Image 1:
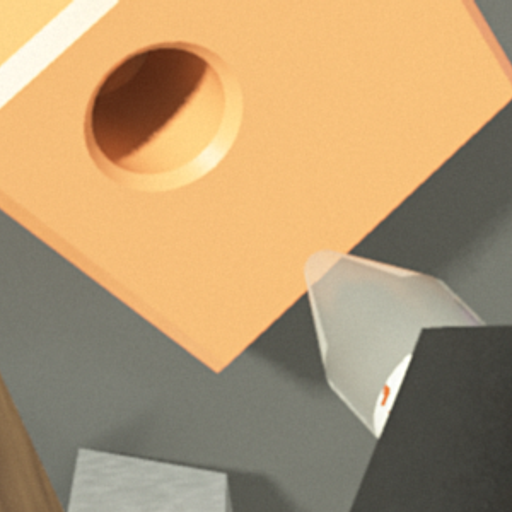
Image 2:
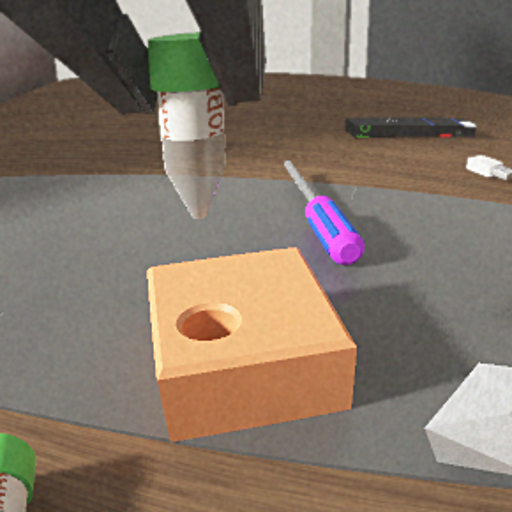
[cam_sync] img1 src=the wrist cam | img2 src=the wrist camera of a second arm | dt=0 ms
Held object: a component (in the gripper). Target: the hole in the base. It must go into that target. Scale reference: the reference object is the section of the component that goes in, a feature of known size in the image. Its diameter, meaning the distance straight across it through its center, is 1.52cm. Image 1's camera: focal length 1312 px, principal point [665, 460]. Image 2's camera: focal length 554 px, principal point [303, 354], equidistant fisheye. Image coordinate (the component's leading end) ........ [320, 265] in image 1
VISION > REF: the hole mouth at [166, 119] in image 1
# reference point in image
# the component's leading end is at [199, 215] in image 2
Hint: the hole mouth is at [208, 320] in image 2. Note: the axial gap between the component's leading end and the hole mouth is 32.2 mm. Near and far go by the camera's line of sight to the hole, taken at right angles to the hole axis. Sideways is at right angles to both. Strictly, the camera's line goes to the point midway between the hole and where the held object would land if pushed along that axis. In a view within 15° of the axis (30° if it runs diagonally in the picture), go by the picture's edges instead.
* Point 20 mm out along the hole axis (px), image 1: [253, 209]
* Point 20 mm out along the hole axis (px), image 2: [202, 259]
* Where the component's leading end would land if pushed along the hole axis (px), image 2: [209, 318]
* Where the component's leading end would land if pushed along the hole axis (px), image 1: [174, 114]

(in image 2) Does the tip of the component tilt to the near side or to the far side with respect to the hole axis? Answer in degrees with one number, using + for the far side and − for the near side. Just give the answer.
0

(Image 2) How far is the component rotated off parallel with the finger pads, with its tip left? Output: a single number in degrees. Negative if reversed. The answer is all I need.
5

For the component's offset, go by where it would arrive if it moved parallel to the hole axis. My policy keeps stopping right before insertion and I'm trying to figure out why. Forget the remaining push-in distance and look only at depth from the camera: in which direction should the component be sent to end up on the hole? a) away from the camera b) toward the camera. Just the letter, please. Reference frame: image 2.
b

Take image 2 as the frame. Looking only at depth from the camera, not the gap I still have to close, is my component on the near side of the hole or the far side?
It's on the far side.

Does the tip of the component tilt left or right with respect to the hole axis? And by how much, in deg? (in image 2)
0°
